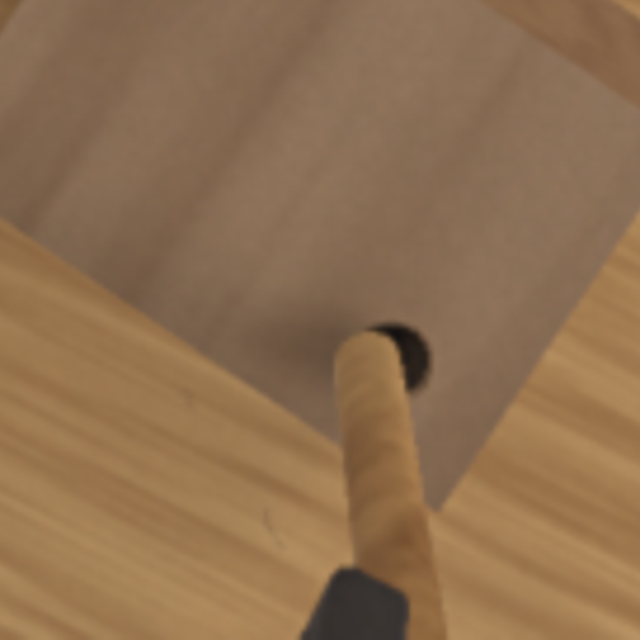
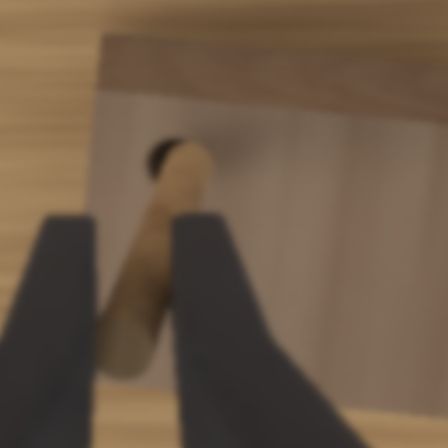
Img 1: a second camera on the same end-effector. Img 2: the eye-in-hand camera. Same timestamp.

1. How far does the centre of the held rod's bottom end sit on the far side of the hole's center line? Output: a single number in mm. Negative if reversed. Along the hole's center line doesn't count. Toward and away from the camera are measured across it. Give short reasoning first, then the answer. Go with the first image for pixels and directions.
The first image: tip at [367, 364], hole at [391, 362]
The second image: tip at [190, 165], hole at [172, 163]
Let g be the gap along the axis, d the offset away from the first image's camera, and s the offset to the right in the first image
s ≈ -2.2 mm
In the first image it looks 0.4 mm out along the axis: 0.42 g + 0.91 d + 0.01 s = 0.4
In the second image it looks 0.4 mm out along the axis: 0.3 g - 0.92 d + 0.24 s = 0.4
Solving: g = 1.9 mm, d = -0.4 mm
=> -0.4
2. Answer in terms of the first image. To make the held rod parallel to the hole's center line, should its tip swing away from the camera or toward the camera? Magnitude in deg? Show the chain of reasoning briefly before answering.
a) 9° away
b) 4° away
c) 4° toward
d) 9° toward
If it were straight, the held rod would be seen about 25° from end-on
It's seen about 29° from end-on
Its rear end leans 29 - 25 = 4° away from the camera, so its tip points toward the camera
=> b
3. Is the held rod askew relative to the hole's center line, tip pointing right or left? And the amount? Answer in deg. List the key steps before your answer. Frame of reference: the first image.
Tip at [367, 364]
30 mm back along its center line: [396, 581]
If it were straight, that would be at [339, 556]
The difference has a component of 59.8 px right
At about 13.64 px/mm, that's 59.8 / 13.64 = 4.4 mm
Its rear end leans asin(4.4 / 30) = 8° that way, so its tip points left
=> Left, 8°
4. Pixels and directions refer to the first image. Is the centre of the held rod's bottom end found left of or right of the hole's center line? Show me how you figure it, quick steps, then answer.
Tip at [367, 364], hole at [391, 362]
Gap along the axis ≈ 1.8 mm
Pushed straight in, it lands at [368, 355]
Its miss has a component of 24.0 px left
Scale that way ≈ 11.05 px/mm
Offset = 24.0 / 11.05 = 2.2 mm
=> Left
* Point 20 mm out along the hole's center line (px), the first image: [378, 480]
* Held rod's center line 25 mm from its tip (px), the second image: [165, 231]
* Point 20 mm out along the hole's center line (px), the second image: [178, 214]
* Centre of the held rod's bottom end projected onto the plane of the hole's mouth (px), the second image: [189, 160]
